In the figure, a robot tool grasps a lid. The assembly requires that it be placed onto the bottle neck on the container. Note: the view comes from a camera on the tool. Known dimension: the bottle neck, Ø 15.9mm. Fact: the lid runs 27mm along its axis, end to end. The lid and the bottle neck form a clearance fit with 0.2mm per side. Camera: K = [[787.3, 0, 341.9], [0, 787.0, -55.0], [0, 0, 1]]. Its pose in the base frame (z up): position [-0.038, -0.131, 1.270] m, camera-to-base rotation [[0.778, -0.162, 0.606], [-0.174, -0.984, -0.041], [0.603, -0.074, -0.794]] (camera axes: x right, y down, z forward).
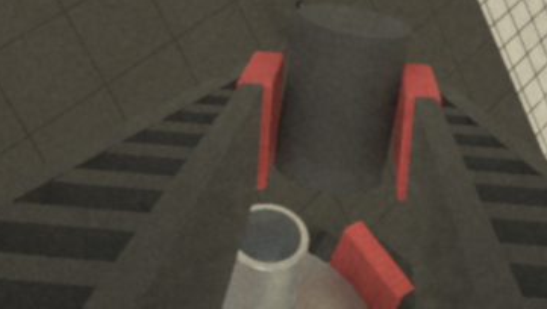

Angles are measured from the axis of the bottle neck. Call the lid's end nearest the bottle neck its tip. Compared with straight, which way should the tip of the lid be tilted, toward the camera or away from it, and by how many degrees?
Away from the camera, 19°
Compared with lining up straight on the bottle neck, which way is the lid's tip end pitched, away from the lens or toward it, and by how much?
Toward the lens, 19°
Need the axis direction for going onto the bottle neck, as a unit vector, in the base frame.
[0.00, -0.85, -0.53]
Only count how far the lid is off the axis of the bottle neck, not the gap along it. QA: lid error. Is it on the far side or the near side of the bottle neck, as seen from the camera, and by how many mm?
Near side, 1.3 mm
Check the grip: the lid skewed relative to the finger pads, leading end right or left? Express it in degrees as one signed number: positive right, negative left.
-6
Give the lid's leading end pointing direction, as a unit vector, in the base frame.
[-0.21, -0.93, -0.29]
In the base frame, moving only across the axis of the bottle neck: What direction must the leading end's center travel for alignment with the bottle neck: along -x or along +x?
-x
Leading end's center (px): (327, 168)
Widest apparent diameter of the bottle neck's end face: 83 px
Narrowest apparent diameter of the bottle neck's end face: 66 px
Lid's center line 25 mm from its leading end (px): (352, 32)
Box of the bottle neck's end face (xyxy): [226, 203, 309, 269]
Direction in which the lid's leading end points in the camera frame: [-0.18, 0.97, 0.15]
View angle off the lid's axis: 66°
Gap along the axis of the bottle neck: 20.4 mm
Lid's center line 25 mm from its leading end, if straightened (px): (352, 53)
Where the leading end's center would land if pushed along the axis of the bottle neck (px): (309, 248)
